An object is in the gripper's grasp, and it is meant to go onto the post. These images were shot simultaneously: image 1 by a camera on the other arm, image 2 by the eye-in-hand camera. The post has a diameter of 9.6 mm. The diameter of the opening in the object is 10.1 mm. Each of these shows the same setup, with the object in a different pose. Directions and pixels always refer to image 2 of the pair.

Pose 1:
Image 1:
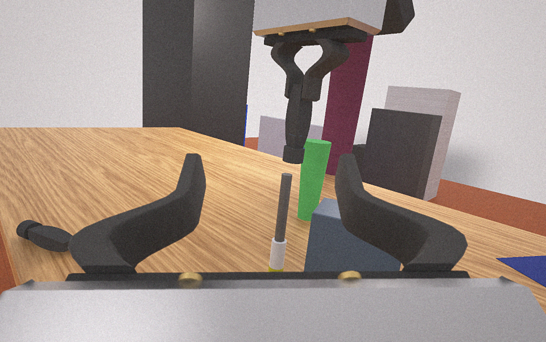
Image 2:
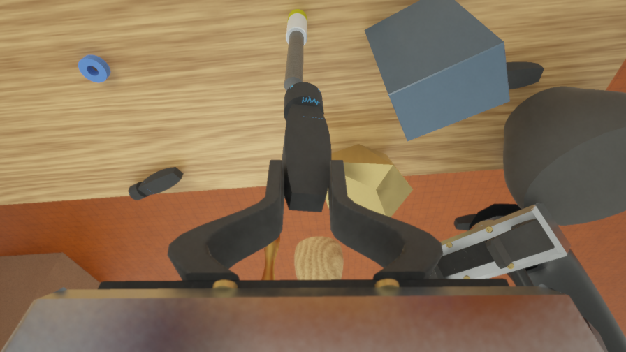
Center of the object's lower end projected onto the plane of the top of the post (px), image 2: [303, 85]
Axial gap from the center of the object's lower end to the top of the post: 13.0 mm

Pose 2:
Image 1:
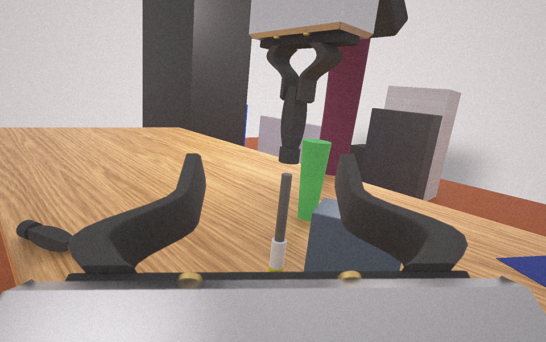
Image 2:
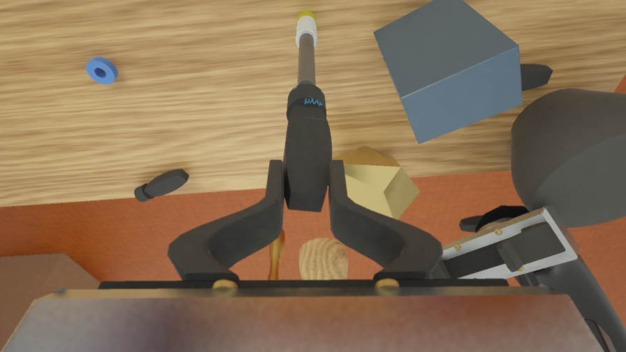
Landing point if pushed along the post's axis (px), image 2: [306, 89]
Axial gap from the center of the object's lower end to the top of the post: 11.1 mm

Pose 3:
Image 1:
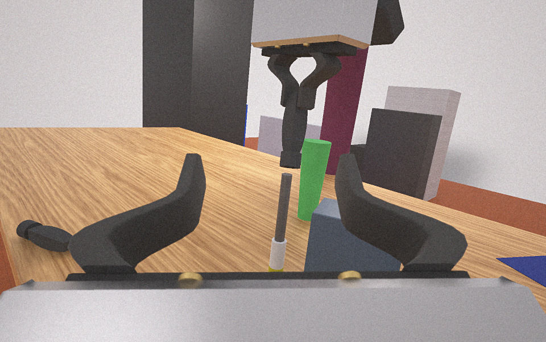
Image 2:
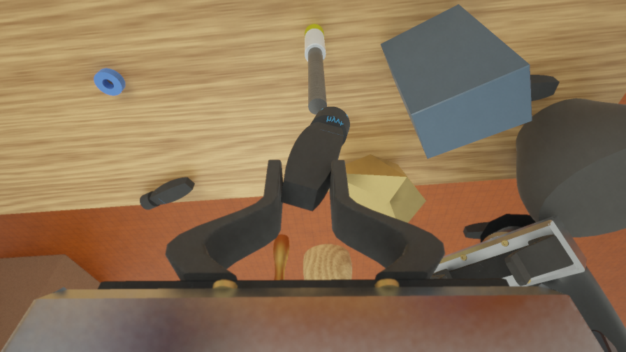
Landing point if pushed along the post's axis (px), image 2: [331, 114]
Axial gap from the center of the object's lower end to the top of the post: 8.4 mm

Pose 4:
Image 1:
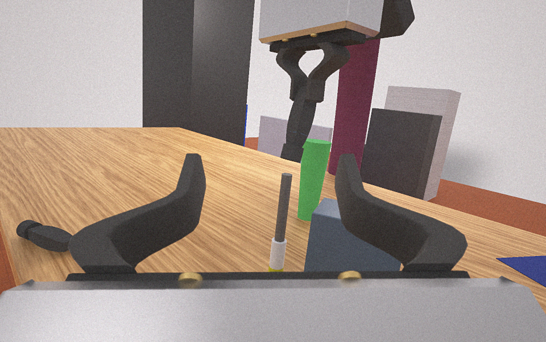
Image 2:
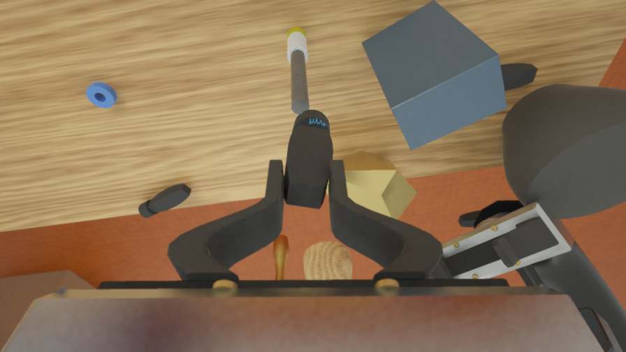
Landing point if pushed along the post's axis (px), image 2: [310, 111]
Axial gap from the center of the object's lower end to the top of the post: 14.1 mm

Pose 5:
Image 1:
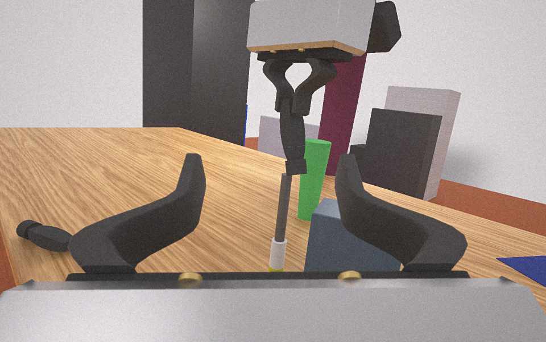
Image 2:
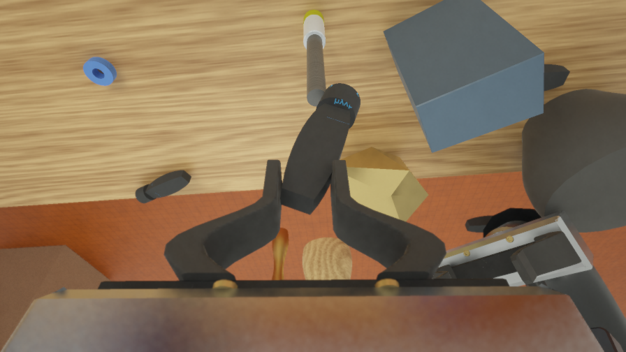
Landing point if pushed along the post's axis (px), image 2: [341, 97]
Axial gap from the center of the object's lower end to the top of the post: 2.9 mm
